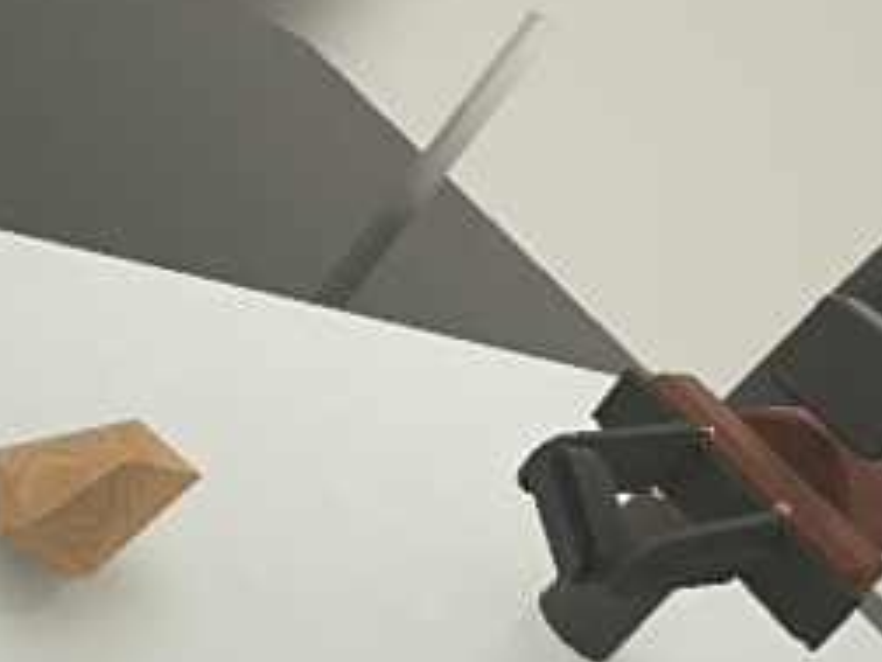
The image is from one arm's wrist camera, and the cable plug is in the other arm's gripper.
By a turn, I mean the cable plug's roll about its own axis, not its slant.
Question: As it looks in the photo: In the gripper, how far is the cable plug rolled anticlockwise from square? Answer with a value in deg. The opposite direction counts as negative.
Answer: -25

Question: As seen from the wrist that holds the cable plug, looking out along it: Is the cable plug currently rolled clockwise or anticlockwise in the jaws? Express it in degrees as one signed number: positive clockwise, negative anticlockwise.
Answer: -25

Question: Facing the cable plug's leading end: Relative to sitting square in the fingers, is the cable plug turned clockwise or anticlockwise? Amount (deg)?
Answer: Clockwise, 25°

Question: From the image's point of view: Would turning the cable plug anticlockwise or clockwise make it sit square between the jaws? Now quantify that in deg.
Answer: Anticlockwise, 25°
